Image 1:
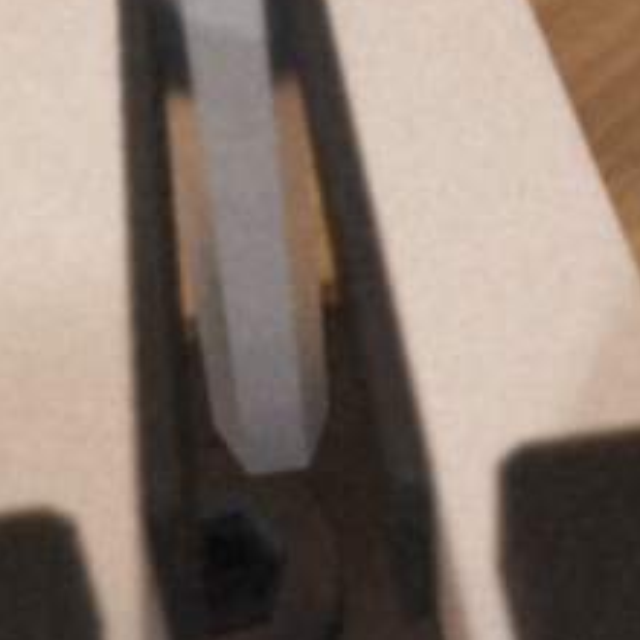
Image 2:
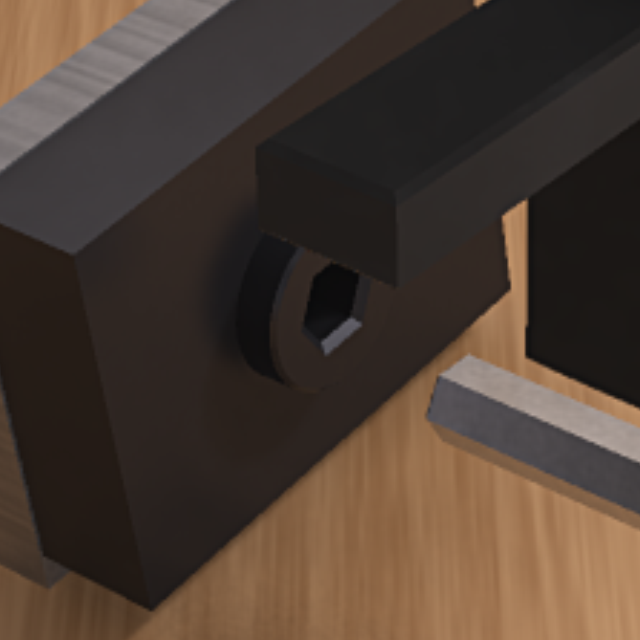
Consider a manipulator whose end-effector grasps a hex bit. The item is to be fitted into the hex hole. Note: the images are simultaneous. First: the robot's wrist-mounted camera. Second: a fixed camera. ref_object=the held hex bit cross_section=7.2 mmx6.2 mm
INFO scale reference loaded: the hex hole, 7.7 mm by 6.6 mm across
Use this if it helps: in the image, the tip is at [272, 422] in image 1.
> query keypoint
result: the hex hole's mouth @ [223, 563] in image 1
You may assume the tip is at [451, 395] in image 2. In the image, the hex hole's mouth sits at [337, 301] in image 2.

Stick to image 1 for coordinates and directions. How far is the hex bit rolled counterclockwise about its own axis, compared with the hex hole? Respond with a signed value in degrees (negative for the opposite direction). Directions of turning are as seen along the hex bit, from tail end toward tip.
-7
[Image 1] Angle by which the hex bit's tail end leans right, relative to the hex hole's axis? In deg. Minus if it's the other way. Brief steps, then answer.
Tip at [272, 422]
30 mm back along its center line: [232, 97]
If it were straight, that would be at [230, 101]
The difference has a component of 3.1 px right
At about 19.65 px/mm, that's 3.1 / 19.65 = 0.2 mm
Its tail end leans asin(0.2 / 30) = 0° that way
Answer: 0
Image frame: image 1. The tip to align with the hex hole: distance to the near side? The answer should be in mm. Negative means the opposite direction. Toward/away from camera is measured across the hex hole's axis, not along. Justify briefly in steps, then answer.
Image 1: tip at [272, 422], hex hole at [223, 563]
Image 2: tip at [451, 395], hex hole at [337, 301]
Let g be the gap along the axis, d the offset away from image 1's camera, and s the offset to the right in image 1
s ≈ 4.5 mm
In image 1 it looks 6.4 mm out along the axis: 0.41 g + 0.91 d - 0.05 s = 6.4
In image 2 it looks 11.0 mm out along the axis: 0.83 g + 0.39 d - 0.41 s = 11.0
Solving: g = 15.3 mm, d = 0.4 mm
Answer: 0.4
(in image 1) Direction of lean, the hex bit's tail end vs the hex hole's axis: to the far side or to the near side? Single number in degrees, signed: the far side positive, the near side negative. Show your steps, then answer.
Tip at [272, 422]
30 mm back along its center line: [232, 97]
If it were straight, that would be at [230, 101]
The difference has a component of 3.8 px to the far side
At about 16.22 px/mm, that's 3.8 / 16.22 = 0.2 mm
Its tail end leans asin(0.2 / 30) = 0° that way
Answer: 0
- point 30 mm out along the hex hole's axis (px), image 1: [175, 303]
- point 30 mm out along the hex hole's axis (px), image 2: [636, 425]
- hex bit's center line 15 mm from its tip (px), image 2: [605, 464]
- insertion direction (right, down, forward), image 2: [-0.77, -0.27, 0.58]
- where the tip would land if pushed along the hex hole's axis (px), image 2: [302, 332]
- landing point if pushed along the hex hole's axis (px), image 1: [288, 544]
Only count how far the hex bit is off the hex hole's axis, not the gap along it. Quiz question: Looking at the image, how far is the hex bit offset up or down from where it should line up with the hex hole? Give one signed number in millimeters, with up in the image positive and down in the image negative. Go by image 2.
-3.5 mm
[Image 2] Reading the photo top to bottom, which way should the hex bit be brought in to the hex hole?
Toward the top
